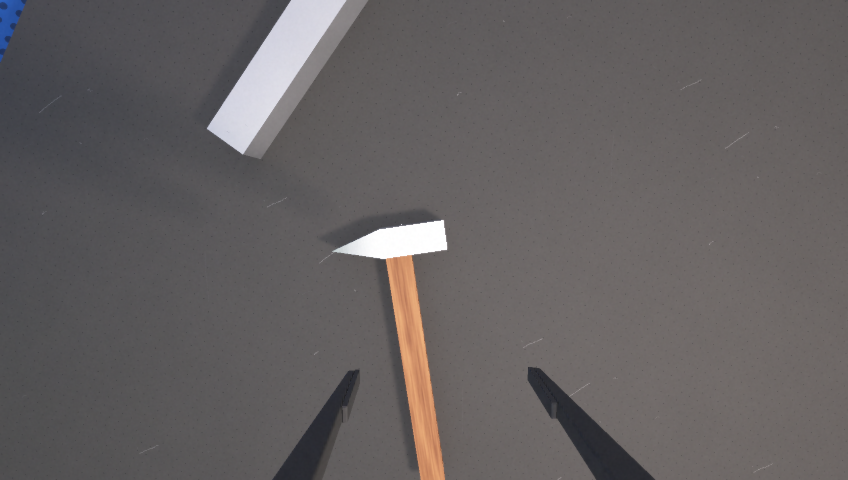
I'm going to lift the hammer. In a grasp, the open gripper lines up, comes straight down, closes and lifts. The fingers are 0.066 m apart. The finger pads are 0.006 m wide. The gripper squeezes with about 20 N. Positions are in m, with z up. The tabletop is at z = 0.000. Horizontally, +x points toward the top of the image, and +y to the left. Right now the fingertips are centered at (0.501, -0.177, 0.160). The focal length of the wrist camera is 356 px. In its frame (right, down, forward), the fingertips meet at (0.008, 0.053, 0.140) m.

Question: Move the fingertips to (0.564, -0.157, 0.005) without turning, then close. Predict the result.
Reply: The fingers miss it, and close on air.

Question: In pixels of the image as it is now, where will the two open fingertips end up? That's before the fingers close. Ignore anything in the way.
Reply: (364, 207) and (445, 206)

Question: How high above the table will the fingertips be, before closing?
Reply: 0.005 m
